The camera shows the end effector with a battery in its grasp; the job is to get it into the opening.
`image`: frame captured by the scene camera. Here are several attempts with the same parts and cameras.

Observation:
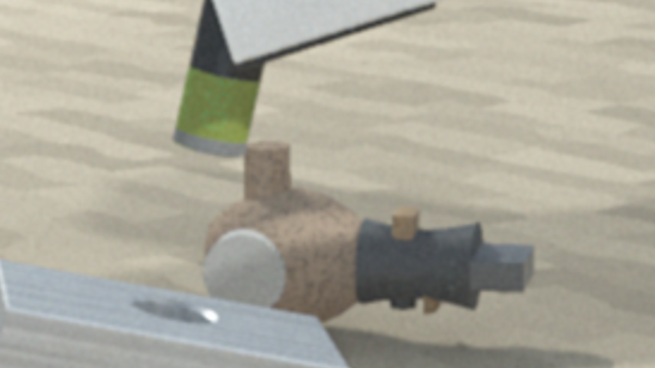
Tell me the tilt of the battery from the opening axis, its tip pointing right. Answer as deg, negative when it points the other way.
0

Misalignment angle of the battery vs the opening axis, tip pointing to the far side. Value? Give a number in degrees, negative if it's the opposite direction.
0

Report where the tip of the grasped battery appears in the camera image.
[207, 149]

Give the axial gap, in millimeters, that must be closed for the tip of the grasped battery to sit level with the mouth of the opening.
24.1 mm

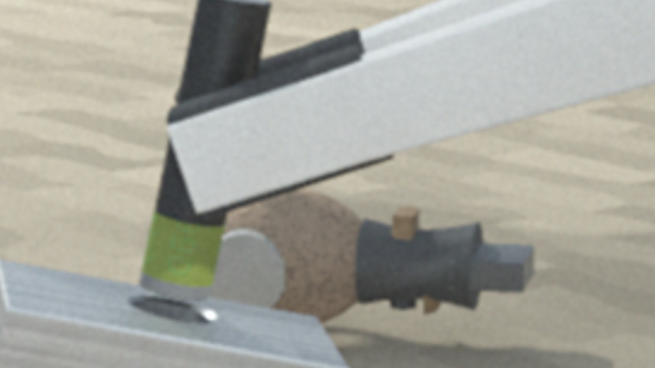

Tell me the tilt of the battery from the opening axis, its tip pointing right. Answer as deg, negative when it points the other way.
+1

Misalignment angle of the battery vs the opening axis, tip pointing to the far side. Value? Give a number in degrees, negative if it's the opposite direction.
0

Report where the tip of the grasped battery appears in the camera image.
[173, 291]

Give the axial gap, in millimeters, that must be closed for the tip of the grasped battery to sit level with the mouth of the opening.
2.2 mm

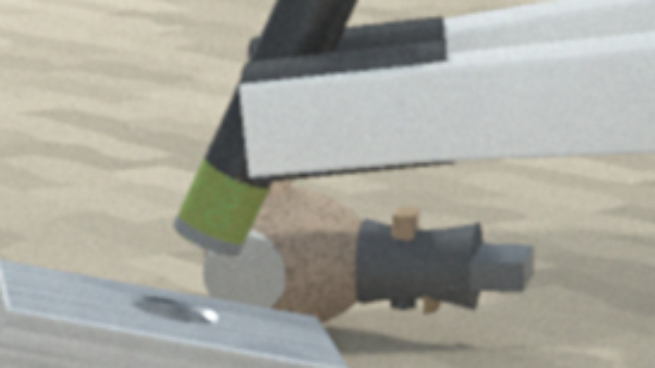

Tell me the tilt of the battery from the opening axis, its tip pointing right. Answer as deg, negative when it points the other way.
-12

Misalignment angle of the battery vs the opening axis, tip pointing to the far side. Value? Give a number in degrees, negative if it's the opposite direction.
+3

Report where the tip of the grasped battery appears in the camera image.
[205, 241]

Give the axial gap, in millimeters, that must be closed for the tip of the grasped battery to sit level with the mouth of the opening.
10.4 mm

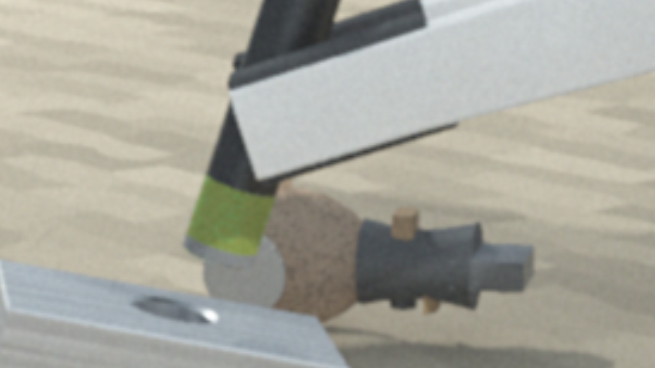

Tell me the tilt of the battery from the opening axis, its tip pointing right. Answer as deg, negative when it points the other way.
-5

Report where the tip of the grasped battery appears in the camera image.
[216, 258]

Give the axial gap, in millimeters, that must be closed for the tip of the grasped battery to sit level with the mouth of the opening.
8.8 mm

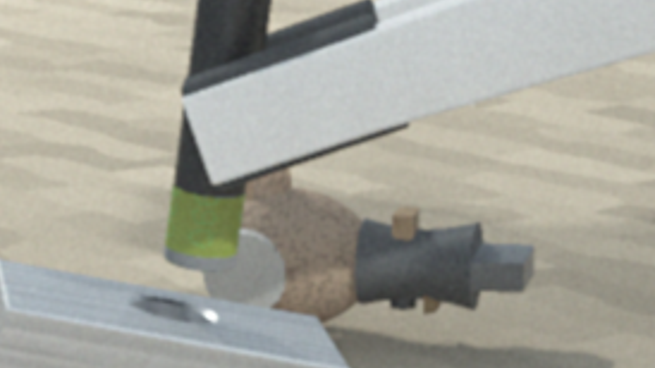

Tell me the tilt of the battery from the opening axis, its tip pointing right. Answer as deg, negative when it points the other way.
+5

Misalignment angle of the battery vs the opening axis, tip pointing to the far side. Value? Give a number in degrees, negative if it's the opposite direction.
+3

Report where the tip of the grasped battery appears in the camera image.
[199, 263]

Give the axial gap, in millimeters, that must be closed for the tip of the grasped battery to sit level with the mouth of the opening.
6.8 mm

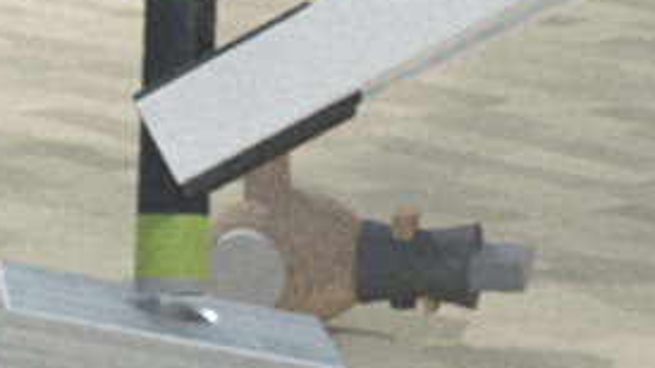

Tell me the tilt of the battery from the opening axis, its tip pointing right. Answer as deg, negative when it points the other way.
+10

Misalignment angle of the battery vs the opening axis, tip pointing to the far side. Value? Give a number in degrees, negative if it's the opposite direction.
-14

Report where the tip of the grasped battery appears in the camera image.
[169, 294]

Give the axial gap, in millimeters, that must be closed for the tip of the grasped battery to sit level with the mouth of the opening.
2.9 mm

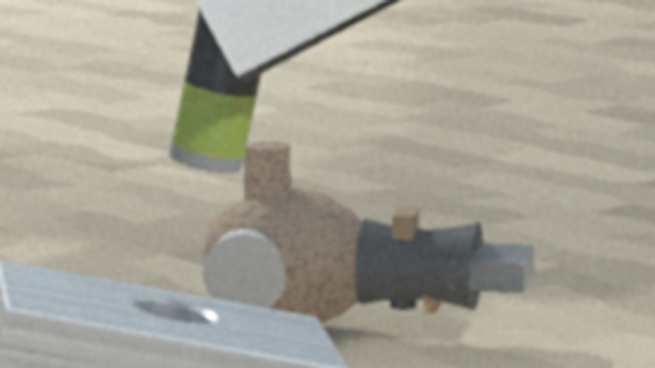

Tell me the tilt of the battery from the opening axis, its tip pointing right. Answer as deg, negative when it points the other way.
+1

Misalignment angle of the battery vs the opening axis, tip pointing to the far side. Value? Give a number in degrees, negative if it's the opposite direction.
+1

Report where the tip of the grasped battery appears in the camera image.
[204, 164]

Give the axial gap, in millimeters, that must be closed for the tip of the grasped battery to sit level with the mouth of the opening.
22.3 mm

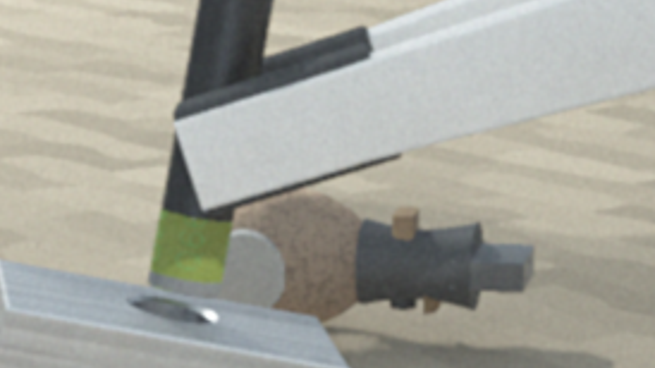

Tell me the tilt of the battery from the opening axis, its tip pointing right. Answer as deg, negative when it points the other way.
+2

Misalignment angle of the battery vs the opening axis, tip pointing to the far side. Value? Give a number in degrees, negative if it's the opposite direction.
-4

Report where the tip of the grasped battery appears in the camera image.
[182, 290]

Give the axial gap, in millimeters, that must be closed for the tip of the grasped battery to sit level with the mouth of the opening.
3.4 mm
